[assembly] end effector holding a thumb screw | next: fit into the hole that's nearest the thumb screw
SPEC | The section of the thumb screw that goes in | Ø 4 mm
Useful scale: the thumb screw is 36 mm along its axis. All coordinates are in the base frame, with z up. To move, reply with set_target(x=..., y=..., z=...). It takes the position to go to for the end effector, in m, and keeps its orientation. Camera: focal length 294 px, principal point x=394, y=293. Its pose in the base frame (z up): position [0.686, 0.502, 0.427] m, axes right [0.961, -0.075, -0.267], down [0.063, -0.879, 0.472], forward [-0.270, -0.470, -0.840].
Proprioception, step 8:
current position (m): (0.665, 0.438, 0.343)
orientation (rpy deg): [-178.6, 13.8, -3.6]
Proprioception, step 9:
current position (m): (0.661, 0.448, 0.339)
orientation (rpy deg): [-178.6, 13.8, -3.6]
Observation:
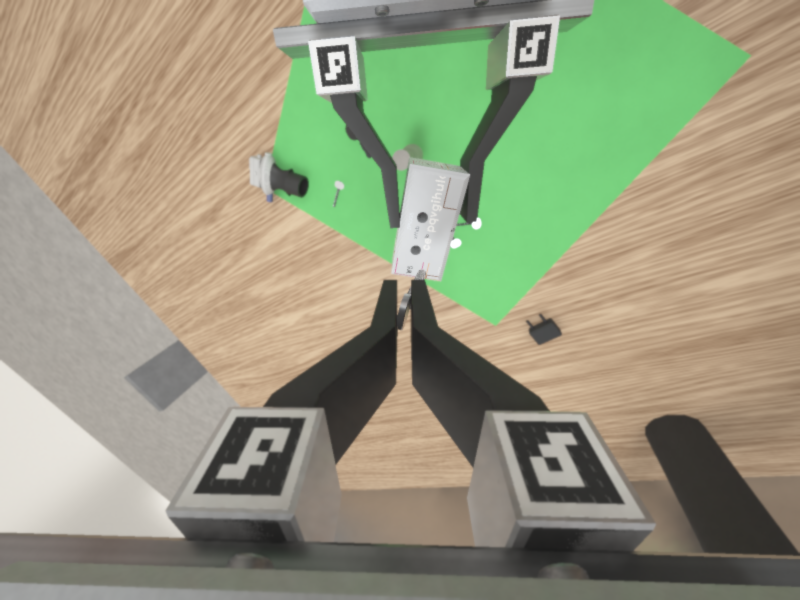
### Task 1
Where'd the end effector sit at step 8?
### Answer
(0.665, 0.438, 0.343)
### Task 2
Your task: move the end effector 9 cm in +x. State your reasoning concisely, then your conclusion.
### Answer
Now at (0.661, 0.448, 0.339)
Move by (0.090, 0.000, 0.000)
x: 0.661 + 0.090 = 0.751
y: 0.448 + 0.000 = 0.448
z: 0.339 + 0.000 = 0.339
Answer: set_target(x=0.751, y=0.448, z=0.339)
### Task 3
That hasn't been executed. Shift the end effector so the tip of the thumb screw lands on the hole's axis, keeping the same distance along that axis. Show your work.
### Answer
Now at (0.661, 0.448, 0.339)
Move by (-0.002, 0.002, 0.001)
x: 0.661 - 0.002 = 0.659
y: 0.448 + 0.002 = 0.450
z: 0.339 + 0.001 = 0.340
Answer: set_target(x=0.659, y=0.450, z=0.340)
